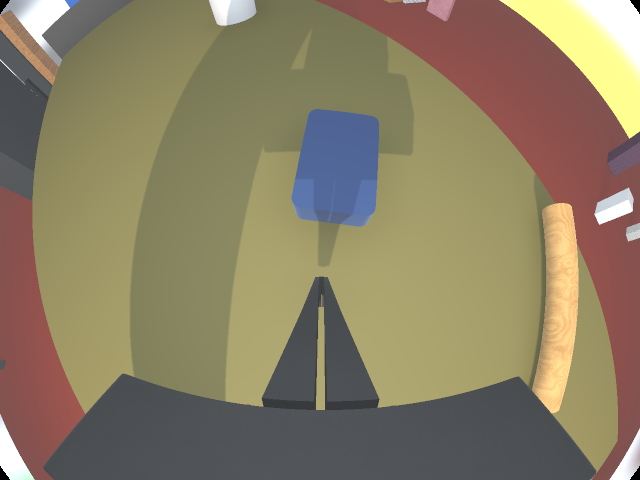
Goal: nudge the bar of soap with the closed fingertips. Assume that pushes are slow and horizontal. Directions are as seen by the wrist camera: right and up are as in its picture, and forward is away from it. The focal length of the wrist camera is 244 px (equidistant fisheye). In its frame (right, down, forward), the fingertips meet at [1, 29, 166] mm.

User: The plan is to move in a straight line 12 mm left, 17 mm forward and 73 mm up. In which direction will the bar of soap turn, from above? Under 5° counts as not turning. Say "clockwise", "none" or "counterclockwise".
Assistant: clockwise

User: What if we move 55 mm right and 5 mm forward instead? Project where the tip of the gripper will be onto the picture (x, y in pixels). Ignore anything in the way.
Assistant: [397, 279]
